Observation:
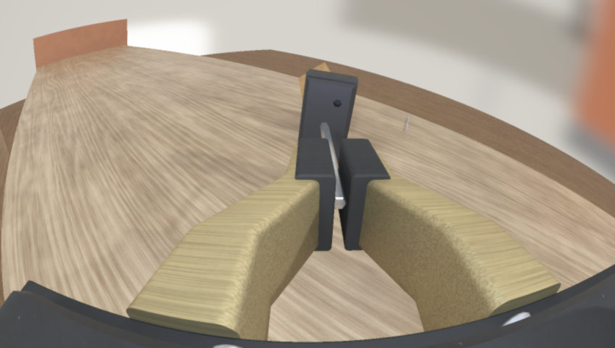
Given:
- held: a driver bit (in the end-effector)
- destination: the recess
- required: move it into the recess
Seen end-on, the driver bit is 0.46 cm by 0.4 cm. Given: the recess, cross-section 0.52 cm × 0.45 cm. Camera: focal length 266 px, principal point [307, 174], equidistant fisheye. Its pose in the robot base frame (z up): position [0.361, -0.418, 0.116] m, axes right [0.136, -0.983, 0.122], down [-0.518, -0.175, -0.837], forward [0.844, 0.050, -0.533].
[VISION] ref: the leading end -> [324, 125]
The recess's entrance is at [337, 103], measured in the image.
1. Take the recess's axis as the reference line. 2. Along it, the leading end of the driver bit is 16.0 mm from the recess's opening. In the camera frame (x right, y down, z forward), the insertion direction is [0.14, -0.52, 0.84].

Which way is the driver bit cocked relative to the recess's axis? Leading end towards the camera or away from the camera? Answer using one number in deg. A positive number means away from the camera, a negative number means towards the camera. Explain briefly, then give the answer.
Leading end at [324, 125]
50 mm back along its center line: [331, 164]
If it were straight, that would be at [313, 172]
The difference has a component of 9.7 px towards the camera
At about 2.26 px/mm, that's 9.7 / 2.26 = 4.3 mm
Its tail end leans asin(4.3 / 50) = 5° that way, so its leading end points away from the camera
So: 5

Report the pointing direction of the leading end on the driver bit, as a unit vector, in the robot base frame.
[0.99, 0.13, -0.09]

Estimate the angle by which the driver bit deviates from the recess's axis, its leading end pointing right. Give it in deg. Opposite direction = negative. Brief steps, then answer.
Leading end at [324, 125]
50 mm back along its center line: [331, 164]
If it were straight, that would be at [313, 172]
The difference has a component of 16.5 px right
At about 2.63 px/mm, that's 16.5 / 2.63 = 6.3 mm
Its tail end leans asin(6.3 / 50) = 7° that way, so its leading end points left
So: -7

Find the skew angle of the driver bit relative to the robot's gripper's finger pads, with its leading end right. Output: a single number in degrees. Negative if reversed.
0

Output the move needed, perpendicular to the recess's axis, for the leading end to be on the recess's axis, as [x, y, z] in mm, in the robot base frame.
[0.0, -5.3, 9.2]

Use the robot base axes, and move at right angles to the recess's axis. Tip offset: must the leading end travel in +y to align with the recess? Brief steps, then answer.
Move right ≈ 5.2 mm, along [0.00, -1.00, 0.00]
Move away from the camera ≈ -9.3 mm, along [0.00, 0.00, -1.00]
y: 5.2 × -1.0 + -9.3 × 0.0 = -5.2 mm
So: No

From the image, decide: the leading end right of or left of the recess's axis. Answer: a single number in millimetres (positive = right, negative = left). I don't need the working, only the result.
-5.2

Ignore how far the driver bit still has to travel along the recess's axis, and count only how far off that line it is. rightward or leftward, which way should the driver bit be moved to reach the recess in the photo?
rightward

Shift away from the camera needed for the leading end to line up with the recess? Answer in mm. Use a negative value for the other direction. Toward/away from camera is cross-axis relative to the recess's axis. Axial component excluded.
-9.3

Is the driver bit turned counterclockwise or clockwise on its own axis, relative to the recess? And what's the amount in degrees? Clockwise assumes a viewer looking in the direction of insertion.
Unclear from this view: somewhere between 10° clockwise and 22° counterclockwise. A closer look or another angle would help.

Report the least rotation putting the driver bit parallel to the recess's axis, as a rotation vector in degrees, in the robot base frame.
[0, -5, -7]
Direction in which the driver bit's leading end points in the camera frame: [0.00, -0.46, 0.89]
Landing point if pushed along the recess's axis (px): [326, 116]
